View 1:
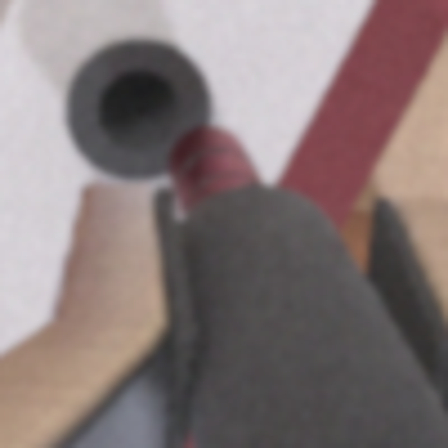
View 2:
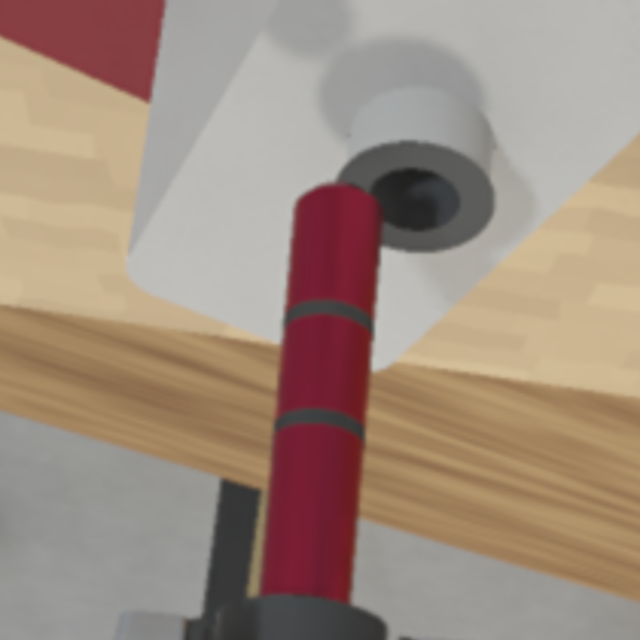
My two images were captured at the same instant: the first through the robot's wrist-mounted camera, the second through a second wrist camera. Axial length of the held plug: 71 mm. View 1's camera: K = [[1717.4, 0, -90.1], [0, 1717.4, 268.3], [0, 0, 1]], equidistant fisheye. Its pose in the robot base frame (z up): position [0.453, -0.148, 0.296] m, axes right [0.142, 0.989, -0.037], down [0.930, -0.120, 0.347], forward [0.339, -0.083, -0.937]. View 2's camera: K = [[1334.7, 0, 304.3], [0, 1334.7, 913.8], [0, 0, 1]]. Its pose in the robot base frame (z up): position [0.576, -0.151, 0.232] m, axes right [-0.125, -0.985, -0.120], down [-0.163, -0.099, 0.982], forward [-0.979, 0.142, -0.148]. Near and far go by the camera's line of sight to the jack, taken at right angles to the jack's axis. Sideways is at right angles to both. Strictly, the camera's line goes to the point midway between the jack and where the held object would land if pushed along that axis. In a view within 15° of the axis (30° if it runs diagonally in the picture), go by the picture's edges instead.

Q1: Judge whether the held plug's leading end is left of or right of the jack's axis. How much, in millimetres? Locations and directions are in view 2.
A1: Left, 5.2 mm
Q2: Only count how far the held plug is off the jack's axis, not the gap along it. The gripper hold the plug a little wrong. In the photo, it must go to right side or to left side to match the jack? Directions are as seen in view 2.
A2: Right side
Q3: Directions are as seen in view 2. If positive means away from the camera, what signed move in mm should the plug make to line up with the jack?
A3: +3.1 mm
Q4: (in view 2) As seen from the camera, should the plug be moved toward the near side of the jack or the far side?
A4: far
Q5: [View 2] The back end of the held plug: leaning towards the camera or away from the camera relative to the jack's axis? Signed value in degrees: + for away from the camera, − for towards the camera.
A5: 3
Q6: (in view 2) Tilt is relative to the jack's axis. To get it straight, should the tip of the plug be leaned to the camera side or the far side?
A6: Lean it 3° to the far side.
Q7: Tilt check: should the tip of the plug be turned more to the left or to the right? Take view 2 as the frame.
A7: right
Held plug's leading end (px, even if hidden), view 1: (207, 162)
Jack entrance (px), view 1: (139, 110)
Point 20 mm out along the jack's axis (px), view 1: (165, 187)
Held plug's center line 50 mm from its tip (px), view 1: (300, 394)
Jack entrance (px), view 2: (414, 200)
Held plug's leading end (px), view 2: (339, 201)
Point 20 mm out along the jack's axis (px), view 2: (383, 459)
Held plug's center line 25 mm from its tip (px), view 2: (309, 551)
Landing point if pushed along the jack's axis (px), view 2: (345, 159)
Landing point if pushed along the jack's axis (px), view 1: (202, 150)
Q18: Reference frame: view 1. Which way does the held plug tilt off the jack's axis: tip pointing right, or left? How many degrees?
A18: Right, 1°
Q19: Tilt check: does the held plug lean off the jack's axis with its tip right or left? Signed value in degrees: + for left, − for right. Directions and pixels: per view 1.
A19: -1
